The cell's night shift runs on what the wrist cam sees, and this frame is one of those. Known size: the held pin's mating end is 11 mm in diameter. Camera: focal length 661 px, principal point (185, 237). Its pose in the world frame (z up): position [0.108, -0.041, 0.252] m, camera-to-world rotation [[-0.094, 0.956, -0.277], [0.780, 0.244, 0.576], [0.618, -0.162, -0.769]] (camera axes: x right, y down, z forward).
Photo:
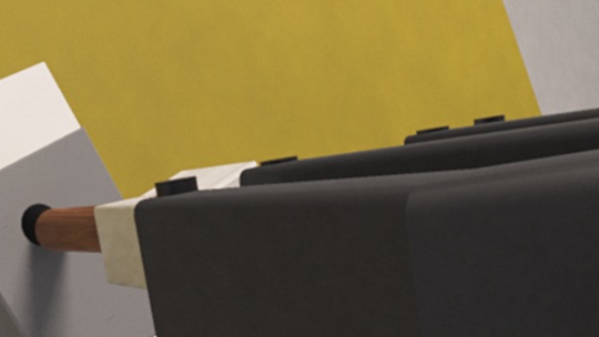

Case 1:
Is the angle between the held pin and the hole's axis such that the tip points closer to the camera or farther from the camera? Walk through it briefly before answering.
Tip at (53, 229)
20 mm back along its center line: (88, 229)
If it were straight, that would be at (93, 215)
The difference has a component of 8.2 px closer to the camera
At about 3.61 px/mm, that's 8.2 / 3.61 = 2.3 mm
Its back end leans asin(2.3 / 20) = 7° that way, so its tip points farther from the camera
Answer: farther

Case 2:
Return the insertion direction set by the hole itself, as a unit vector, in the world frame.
[0.00, 0.00, -1.00]

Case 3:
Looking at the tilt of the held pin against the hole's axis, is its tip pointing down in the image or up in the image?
up

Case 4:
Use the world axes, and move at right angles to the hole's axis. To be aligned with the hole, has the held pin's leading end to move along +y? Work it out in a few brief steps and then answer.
Move down in the image ≈ -2.3 mm, along [0.83, 0.55, 0.00]
Move farther from the camera ≈ -1.7 mm, along [-0.55, 0.83, 0.00]
y: -2.3 × 0.55 + -1.7 × 0.83 = -2.7 mm
Answer: no

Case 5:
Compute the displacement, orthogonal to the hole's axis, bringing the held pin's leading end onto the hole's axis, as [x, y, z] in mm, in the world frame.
[-1.0, -2.7, 0.0]

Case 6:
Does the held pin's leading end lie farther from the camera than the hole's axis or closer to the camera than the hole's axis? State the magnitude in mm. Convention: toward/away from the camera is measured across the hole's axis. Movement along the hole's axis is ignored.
farther, 1.7 mm

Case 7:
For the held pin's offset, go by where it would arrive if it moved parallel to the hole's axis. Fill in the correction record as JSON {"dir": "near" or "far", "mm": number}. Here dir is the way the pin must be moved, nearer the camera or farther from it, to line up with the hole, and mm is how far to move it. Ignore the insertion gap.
{"dir": "near", "mm": 1.7}

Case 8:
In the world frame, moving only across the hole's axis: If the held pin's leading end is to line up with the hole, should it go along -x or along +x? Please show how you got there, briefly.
Move down in the image ≈ -2.3 mm, along [0.83, 0.55, 0.00]
Move farther from the camera ≈ -1.7 mm, along [-0.55, 0.83, 0.00]
x: -2.3 × 0.83 + -1.7 × -0.55 = -1.0 mm
Answer: -x
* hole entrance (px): (41, 224)
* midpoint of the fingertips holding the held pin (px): (193, 222)
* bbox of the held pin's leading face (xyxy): [37, 212, 69, 246]
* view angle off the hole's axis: 28°
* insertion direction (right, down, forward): [-0.62, 0.16, 0.77]
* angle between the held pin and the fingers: 0°
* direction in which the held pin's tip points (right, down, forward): [-0.58, 0.00, 0.82]
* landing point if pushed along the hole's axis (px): (49, 231)
